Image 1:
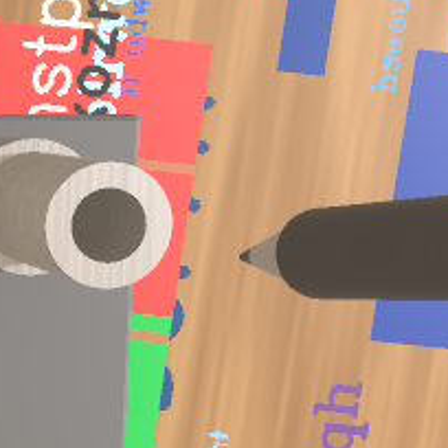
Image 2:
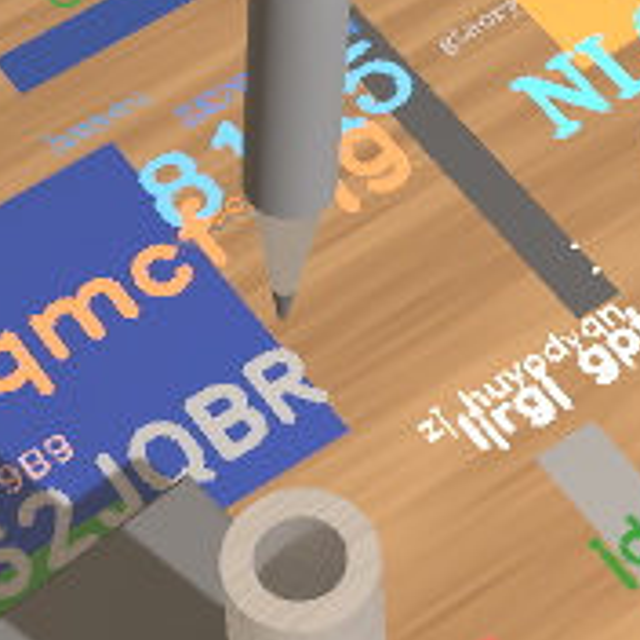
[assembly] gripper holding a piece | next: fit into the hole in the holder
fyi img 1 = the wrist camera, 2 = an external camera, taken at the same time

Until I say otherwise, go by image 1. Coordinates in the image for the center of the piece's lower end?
[243, 256]

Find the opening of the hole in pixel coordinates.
[108, 225]

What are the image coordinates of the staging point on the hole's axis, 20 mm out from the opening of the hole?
[162, 238]

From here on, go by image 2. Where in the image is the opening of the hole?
[300, 558]

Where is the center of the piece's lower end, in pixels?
[282, 316]

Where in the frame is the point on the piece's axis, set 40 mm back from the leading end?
[297, 25]

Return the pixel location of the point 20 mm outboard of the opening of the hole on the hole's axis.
[291, 453]

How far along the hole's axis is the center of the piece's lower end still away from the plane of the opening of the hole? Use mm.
44 mm

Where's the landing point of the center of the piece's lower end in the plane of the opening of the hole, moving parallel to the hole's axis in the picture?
[302, 560]

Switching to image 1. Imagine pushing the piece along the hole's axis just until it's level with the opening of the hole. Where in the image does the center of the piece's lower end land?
[110, 225]

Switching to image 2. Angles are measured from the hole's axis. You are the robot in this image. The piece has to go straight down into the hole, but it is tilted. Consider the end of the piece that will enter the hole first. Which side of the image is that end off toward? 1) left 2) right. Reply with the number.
1

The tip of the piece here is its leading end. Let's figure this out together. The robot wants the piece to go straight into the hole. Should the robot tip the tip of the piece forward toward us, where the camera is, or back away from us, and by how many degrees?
Back away from us, 4 degrees.

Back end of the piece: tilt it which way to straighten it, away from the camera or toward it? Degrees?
Toward the camera, 4°
